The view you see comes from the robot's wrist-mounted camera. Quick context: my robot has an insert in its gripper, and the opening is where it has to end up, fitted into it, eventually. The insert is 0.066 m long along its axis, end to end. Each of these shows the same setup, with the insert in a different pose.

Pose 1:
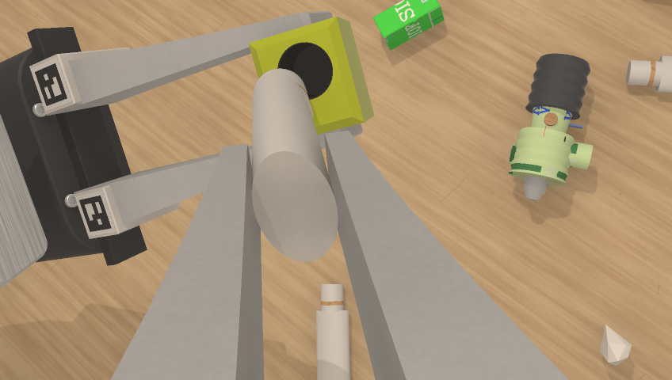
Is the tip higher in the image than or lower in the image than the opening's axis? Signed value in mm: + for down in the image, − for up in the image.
6
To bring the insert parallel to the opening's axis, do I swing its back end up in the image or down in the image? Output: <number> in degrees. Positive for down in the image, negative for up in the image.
-13
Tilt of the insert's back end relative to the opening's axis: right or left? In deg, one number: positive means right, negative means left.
17
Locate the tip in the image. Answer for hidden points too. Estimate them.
(280, 94)
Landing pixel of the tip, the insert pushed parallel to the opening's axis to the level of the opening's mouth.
(283, 93)

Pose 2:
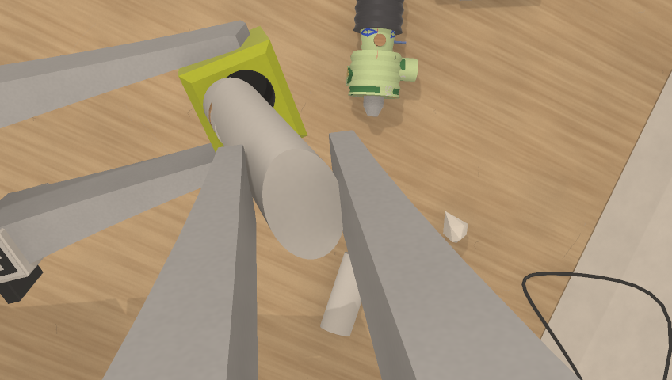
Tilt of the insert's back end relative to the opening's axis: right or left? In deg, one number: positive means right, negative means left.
7
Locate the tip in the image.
(229, 103)
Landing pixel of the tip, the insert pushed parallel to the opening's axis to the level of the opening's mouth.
(229, 101)

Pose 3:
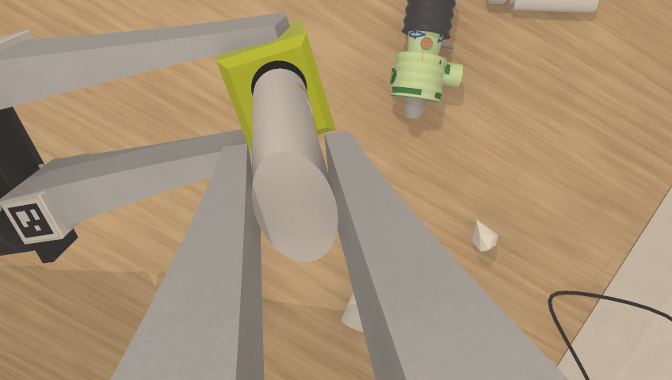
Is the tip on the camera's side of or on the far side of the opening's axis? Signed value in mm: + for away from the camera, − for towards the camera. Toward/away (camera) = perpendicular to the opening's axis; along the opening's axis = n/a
0
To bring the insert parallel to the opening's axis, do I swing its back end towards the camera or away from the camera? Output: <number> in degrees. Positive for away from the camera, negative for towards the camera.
0
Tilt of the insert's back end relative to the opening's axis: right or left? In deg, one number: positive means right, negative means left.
0
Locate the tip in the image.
(280, 94)
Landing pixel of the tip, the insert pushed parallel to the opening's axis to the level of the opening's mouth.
(279, 88)
